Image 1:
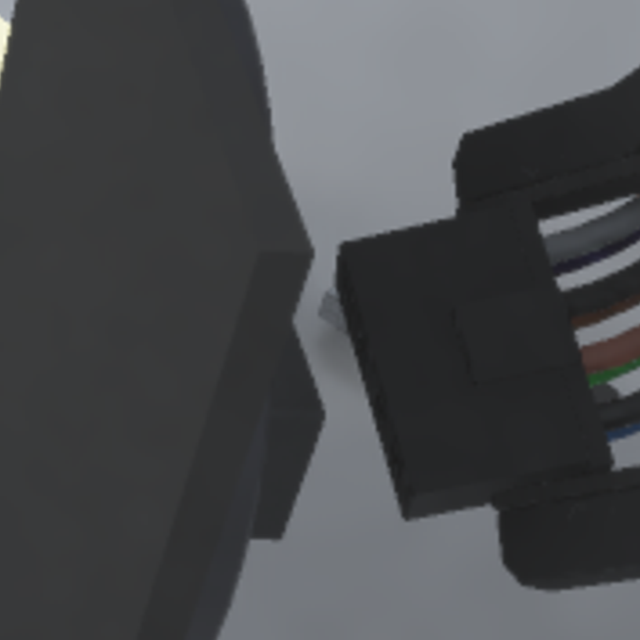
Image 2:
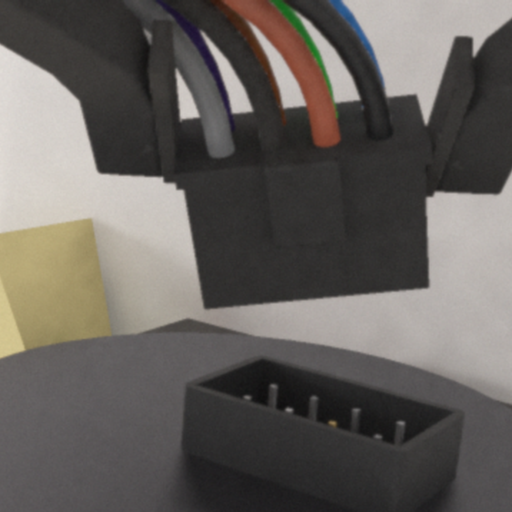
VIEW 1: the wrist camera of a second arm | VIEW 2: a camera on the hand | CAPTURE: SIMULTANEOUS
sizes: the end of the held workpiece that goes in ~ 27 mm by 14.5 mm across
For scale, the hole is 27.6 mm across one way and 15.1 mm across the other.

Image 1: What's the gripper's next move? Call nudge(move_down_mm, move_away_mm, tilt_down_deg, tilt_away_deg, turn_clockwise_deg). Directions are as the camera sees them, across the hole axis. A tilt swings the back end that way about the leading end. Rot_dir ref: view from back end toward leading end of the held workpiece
nudge(-0.4, -9.4, 16, 15, 32)
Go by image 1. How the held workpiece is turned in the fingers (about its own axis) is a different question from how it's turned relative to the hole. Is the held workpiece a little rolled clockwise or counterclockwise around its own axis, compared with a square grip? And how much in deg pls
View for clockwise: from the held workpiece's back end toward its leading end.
1° counterclockwise
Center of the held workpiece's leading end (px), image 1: (370, 383)
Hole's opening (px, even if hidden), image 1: (266, 376)
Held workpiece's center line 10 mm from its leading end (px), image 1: (472, 362)
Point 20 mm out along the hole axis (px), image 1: (470, 384)
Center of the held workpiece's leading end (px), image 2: (314, 269)
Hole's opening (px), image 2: (324, 398)
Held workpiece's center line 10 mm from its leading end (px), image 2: (306, 197)
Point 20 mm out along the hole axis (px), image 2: (341, 235)
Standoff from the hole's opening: 13.7 mm
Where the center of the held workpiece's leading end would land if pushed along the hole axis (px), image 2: (303, 372)
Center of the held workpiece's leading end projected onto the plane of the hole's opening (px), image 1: (236, 378)
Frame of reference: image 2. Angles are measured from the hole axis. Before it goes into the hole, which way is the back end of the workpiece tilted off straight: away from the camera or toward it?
The back end is tilted 19° toward the camera.
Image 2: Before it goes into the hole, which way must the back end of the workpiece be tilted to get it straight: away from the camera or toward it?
The back end must be tilted 19° away from the camera.
